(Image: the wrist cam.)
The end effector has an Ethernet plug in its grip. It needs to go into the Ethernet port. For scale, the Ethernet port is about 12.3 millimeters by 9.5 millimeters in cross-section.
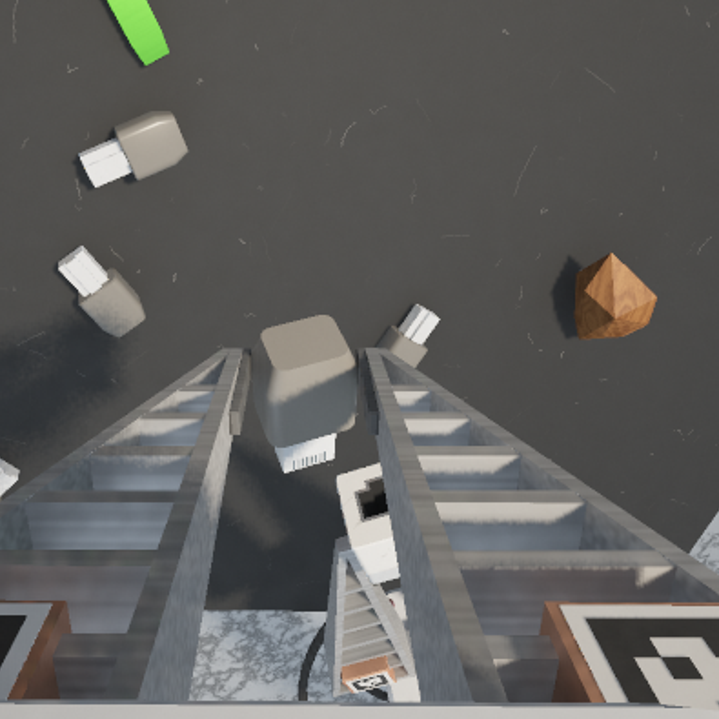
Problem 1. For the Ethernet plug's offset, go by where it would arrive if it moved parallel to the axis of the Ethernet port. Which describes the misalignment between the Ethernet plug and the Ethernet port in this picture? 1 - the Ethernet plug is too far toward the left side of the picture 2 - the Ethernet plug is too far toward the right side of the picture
1

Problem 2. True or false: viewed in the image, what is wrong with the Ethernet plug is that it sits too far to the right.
False

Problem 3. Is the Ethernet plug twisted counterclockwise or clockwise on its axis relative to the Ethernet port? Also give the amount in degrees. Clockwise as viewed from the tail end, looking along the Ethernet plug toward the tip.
counterclockwise, 10°

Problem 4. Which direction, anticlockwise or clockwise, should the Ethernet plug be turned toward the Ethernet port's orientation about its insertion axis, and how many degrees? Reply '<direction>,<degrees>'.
clockwise,10

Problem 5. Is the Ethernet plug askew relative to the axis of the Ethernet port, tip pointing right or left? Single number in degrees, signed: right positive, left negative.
-16

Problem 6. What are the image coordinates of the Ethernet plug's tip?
(304, 454)

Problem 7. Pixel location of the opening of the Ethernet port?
(384, 499)

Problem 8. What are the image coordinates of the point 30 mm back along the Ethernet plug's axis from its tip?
(304, 364)

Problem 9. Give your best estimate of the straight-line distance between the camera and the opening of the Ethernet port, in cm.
17.9 cm

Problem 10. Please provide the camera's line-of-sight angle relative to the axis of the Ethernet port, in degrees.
29°

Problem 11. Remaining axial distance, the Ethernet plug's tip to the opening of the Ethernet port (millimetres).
29.5 mm

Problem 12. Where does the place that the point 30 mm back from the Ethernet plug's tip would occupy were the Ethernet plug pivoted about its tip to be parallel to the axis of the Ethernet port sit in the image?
(260, 374)

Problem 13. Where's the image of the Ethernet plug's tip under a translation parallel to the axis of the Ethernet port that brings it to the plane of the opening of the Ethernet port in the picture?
(336, 513)
